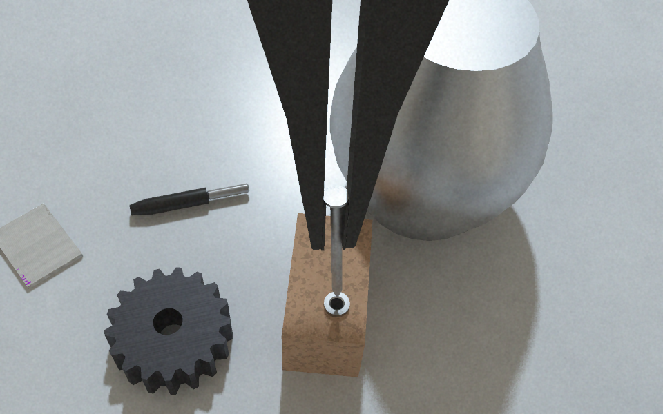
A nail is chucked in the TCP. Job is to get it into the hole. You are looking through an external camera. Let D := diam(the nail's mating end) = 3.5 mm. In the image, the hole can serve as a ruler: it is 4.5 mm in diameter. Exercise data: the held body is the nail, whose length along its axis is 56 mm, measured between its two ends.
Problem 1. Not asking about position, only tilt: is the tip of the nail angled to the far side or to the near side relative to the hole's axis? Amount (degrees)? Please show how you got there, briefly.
Tip at (337, 297)
50 mm back along its center line: (336, 207)
If it were straight, that would be at (345, 217)
The difference has a component of 9.3 px to the far side
At about 2.86 px/mm, that's 9.3 / 2.86 = 3.3 mm
Its upper end leans asin(3.3 / 50) = 4° that way, so its tip points to the near side
Answer: 4 deg to the near side

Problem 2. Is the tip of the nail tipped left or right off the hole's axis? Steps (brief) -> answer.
Tip at (337, 297)
50 mm back along its center line: (336, 207)
If it were straight, that would be at (345, 217)
The difference has a component of 10.9 px left
At about 3.45 px/mm, that's 10.9 / 3.45 = 3.2 mm
Its upper end leans asin(3.2 / 50) = 4° that way, so its tip points right
Answer: right

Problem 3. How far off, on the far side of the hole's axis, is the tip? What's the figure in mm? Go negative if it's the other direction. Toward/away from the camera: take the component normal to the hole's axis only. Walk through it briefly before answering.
Tip at (337, 297), hole at (336, 303)
Gap along the axis ≈ 3.1 mm
Pushed straight in, it lands at (336, 301)
Its miss has a component of 2.0 px to the far side
Scale that way ≈ 2.58 px/mm
Offset = 2.0 / 2.58 = 0.8 mm
Answer: 0.8

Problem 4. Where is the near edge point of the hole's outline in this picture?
(336, 308)

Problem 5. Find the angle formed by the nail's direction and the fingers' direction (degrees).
3

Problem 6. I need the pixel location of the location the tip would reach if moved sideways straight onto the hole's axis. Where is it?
(337, 299)
